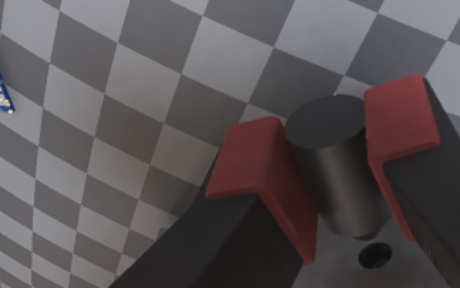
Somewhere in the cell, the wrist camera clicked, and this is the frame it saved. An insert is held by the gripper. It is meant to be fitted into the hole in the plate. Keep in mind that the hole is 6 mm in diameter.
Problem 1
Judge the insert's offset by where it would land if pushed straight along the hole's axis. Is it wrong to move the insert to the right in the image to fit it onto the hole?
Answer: Yes
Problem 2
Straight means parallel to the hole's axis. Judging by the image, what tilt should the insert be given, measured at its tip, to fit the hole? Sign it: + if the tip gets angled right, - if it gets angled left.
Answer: 5°
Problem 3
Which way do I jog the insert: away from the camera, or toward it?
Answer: toward
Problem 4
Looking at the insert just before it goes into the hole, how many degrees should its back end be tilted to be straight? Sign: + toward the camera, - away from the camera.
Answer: -3°
